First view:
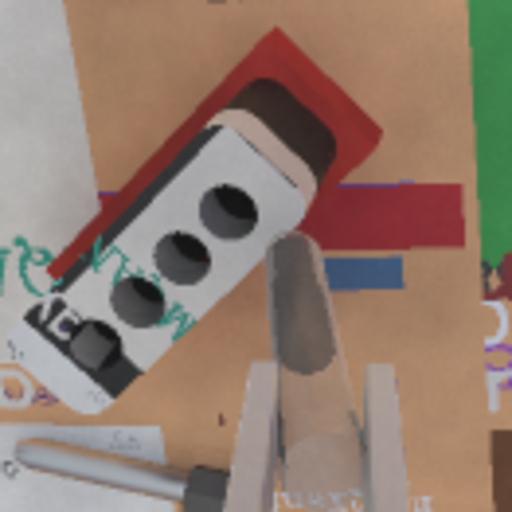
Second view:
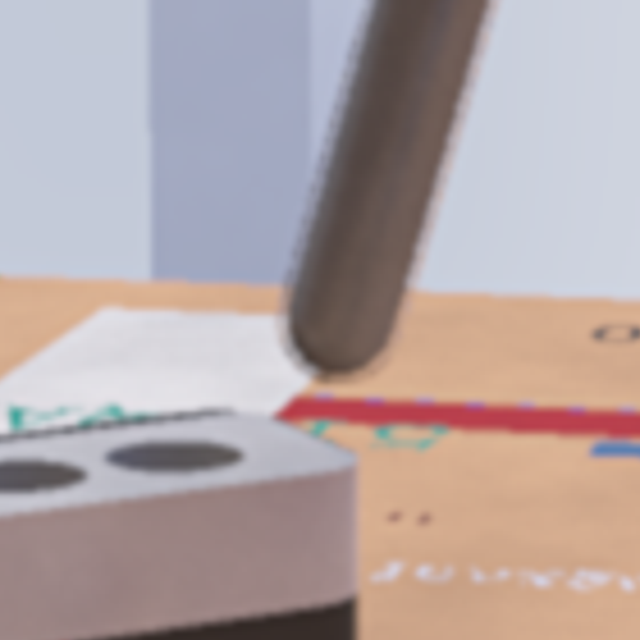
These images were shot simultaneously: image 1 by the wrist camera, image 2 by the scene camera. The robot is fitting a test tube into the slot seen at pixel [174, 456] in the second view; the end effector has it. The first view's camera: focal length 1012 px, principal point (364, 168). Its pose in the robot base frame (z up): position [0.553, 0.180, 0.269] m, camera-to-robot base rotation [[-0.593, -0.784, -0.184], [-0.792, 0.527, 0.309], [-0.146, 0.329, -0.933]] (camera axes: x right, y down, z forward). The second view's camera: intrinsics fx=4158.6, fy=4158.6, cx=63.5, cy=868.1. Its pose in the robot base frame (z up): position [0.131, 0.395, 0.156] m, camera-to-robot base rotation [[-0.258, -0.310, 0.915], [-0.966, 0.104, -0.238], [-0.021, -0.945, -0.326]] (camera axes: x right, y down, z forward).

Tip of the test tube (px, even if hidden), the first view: (291, 249)
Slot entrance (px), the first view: (228, 213)
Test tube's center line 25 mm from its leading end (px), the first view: (298, 292)
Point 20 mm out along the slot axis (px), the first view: (202, 247)
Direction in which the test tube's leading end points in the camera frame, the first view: [-0.12, -0.27, 0.96]
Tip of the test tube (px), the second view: (323, 380)
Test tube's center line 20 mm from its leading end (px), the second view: (379, 181)
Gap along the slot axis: 9.6 mm
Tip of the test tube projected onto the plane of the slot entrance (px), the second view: (323, 476)
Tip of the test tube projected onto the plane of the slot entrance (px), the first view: (300, 232)

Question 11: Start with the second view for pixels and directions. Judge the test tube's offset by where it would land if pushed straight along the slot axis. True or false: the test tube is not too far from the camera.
True

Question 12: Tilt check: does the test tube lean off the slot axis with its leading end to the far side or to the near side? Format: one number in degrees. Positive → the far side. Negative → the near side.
1.5

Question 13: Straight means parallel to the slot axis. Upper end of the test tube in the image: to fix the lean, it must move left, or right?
left

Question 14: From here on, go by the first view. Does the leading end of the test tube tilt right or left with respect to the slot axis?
Left

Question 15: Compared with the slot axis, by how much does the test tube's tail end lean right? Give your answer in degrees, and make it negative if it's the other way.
15.2
